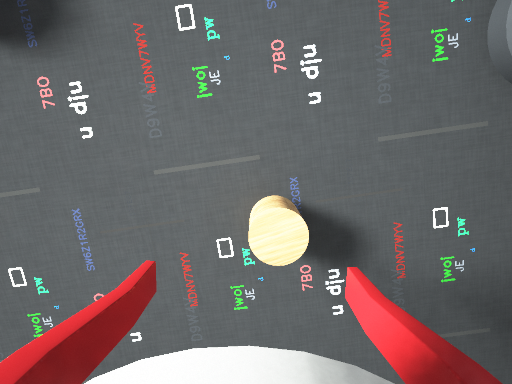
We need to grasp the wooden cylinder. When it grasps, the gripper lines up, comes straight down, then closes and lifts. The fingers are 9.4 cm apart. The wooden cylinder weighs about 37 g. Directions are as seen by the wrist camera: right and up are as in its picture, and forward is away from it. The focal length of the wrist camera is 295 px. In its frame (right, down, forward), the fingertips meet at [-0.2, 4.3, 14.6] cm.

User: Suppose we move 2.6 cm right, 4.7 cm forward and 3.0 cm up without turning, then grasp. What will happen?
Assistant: The fingers miss it, and close on air.

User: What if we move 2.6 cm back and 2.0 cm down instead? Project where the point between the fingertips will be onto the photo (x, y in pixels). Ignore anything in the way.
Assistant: [250, 347]

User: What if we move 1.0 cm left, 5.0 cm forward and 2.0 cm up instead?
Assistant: [237, 227]

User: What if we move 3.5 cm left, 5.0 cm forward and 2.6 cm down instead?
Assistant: [200, 295]

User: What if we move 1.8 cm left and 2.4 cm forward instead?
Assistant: [220, 267]
